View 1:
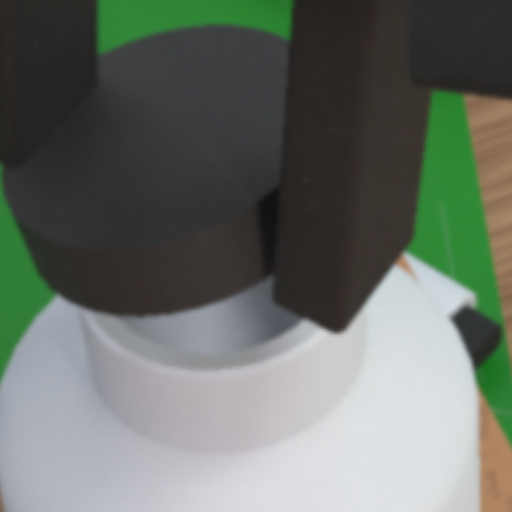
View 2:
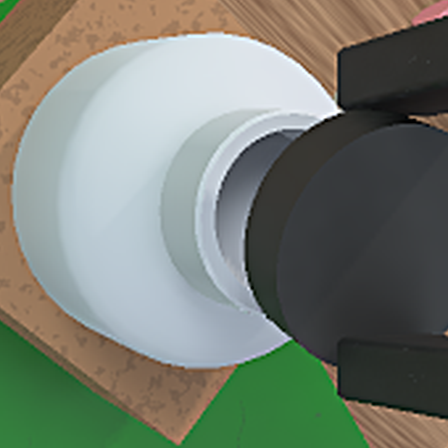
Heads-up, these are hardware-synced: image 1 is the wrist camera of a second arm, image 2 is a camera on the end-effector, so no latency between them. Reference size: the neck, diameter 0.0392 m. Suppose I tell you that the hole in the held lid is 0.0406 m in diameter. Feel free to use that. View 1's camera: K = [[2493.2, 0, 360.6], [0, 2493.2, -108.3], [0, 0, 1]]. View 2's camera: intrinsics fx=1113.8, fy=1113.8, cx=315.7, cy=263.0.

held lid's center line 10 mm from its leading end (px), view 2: [385, 247]
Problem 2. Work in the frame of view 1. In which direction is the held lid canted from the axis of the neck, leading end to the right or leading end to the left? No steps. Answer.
right
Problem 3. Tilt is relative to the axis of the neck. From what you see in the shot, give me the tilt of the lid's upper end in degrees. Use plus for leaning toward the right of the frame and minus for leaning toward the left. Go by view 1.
-11°
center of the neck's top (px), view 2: [293, 216]
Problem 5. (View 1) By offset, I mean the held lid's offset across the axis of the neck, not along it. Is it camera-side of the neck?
Yes.
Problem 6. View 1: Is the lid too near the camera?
Yes
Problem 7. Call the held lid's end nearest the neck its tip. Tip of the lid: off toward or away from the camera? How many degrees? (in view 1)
Toward, 7°
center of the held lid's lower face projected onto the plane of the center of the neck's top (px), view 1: [197, 276]
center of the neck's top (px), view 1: [217, 261]
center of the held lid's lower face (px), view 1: [188, 199]
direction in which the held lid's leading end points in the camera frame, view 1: [0.24, 0.80, 0.55]
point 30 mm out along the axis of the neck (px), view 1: [199, 104]
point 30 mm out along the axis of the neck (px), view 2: [384, 231]
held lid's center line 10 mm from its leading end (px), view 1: [166, 142]
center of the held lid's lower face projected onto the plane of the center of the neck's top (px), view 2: [309, 221]
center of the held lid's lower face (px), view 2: [354, 229]
